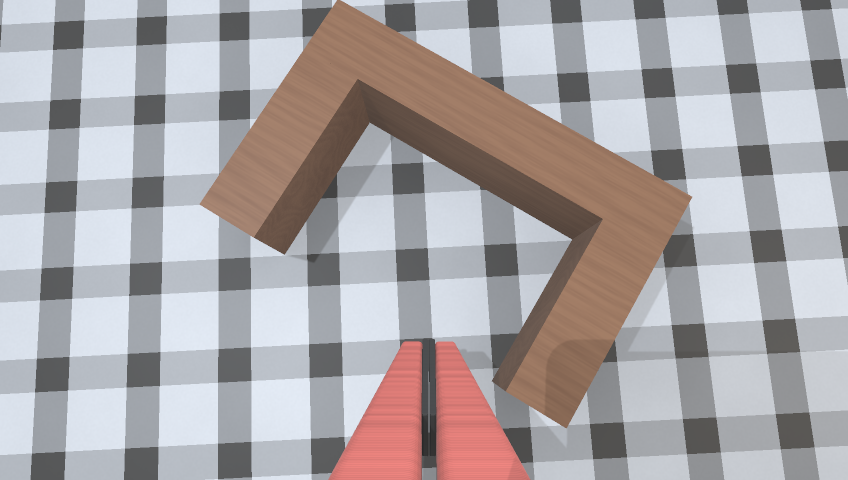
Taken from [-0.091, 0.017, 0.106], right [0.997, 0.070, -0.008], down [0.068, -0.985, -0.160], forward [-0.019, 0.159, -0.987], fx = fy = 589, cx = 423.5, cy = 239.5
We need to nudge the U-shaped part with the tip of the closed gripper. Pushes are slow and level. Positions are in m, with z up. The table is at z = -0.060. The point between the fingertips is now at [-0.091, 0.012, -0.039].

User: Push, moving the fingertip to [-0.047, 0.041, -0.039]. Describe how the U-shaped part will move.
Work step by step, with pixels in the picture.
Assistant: The push goes from [428, 358] to [612, 251].
In the picture, it goes mostly right.
The center of mass is at [459, 187]. Projected to the push's height, it's at [460, 181].
The push's line passes below the center of mass.
Pushing right, below the center of mass, turns it counterclockwise.
Answer: It slides, and turns counterclockwise by about 30° (seen from above).
